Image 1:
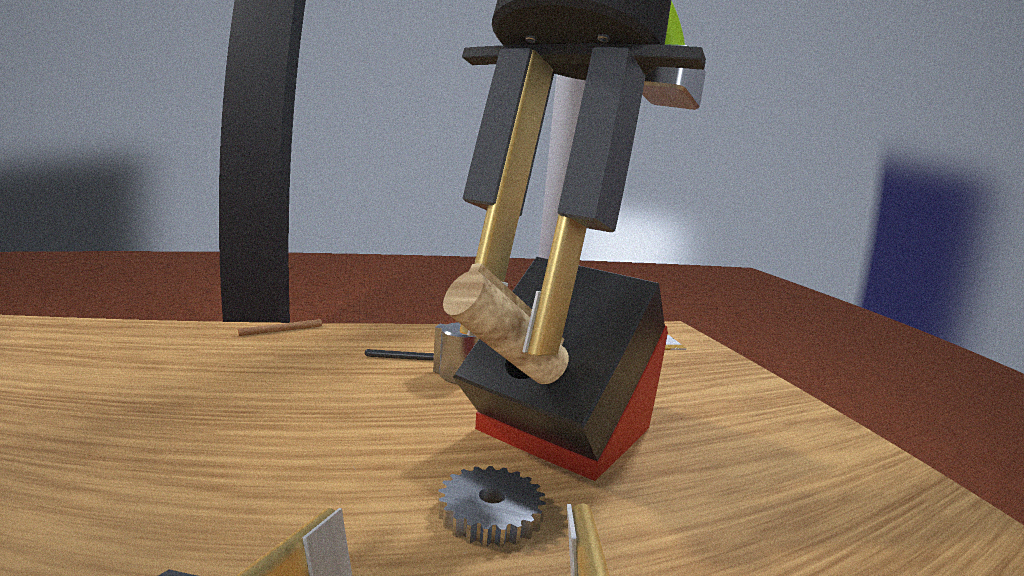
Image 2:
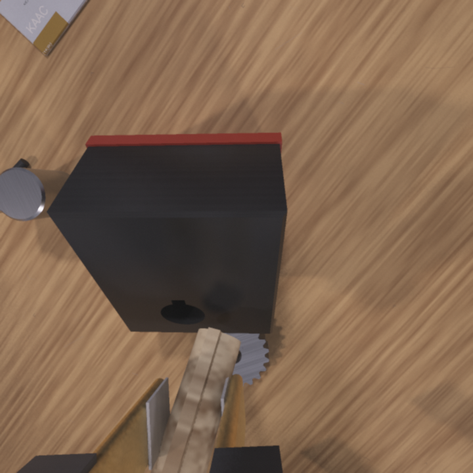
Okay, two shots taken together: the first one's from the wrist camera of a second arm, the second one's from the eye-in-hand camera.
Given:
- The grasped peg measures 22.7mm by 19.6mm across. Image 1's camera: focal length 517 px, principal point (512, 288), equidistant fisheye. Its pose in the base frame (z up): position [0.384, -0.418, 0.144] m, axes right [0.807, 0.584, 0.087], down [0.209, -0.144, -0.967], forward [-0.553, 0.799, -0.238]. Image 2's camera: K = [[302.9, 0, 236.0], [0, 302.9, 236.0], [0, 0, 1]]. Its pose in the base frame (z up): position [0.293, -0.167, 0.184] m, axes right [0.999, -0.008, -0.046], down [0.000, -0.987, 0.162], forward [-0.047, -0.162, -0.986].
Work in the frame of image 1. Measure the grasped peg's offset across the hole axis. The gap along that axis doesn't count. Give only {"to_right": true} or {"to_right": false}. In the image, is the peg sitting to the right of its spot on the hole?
{"to_right": true}

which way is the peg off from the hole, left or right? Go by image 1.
right

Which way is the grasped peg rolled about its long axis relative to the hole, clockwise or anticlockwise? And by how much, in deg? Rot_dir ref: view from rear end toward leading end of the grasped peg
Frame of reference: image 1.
Anticlockwise, 3°

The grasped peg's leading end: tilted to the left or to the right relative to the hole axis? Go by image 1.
Right

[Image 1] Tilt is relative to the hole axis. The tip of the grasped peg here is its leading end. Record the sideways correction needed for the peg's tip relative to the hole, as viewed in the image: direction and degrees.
Left, 18°

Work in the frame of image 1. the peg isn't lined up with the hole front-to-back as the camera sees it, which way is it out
forward, toward the camera

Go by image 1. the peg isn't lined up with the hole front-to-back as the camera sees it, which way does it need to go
back, away from the camera
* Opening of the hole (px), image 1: (525, 361)
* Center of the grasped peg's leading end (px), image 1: (549, 364)
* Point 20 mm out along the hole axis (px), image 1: (512, 336)
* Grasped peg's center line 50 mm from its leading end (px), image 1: (478, 305)
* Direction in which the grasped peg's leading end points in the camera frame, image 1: [0.59, 0.54, 0.60]
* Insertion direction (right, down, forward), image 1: [0.30, 0.66, 0.69]
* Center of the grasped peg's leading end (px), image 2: (219, 336)
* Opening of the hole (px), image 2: (182, 314)
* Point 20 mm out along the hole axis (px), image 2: (175, 358)
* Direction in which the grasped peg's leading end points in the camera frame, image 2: [0.27, -0.84, 0.47]
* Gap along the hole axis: 9.2 mm
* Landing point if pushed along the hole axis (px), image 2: (221, 317)
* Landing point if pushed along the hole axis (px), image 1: (554, 375)
